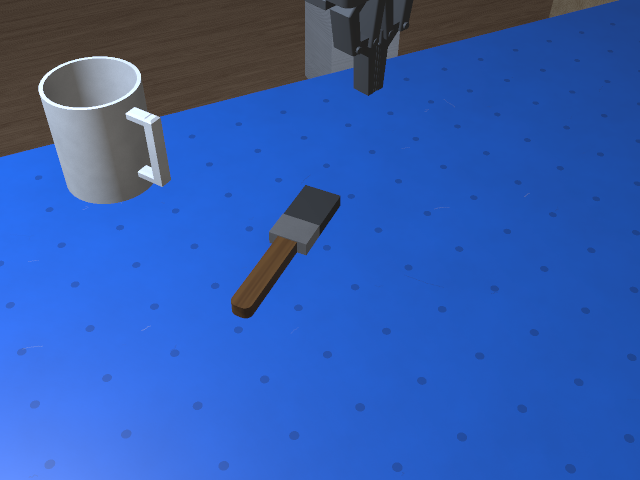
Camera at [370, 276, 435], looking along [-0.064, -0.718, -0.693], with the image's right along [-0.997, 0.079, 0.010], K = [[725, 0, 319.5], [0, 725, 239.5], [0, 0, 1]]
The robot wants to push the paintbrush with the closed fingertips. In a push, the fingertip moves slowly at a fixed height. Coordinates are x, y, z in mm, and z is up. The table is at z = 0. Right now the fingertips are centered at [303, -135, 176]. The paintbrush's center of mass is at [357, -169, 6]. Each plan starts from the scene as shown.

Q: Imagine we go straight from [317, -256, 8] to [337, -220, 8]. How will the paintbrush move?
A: It slides along with almost no turn.

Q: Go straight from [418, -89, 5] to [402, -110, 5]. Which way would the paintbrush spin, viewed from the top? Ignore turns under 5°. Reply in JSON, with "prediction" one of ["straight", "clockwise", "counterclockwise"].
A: {"prediction": "straight"}

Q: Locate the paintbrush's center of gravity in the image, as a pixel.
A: [289, 241]

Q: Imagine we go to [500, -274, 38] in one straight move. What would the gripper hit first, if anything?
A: The mug

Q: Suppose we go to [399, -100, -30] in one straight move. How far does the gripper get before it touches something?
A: About 184 mm
